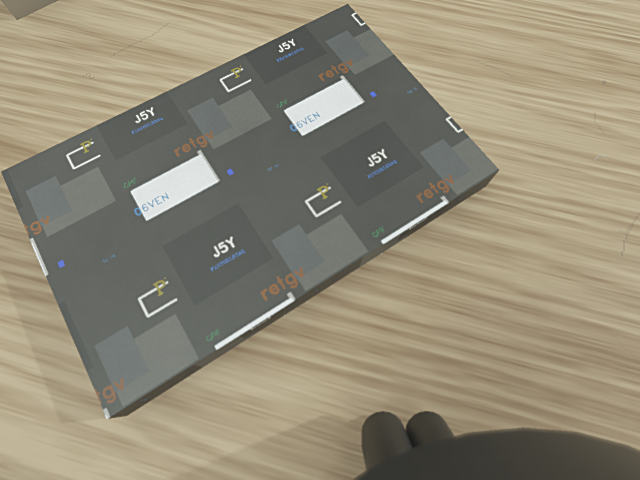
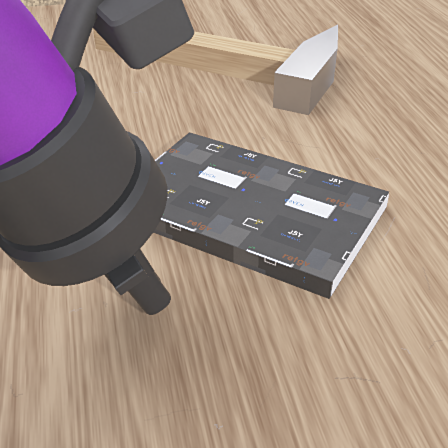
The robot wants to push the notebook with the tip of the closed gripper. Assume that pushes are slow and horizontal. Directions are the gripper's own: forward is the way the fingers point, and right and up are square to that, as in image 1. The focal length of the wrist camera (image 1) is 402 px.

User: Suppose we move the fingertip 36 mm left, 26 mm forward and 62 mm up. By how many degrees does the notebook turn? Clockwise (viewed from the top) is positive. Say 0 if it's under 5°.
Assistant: 0

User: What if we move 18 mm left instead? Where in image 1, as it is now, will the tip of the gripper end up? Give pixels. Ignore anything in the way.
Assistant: [344, 437]
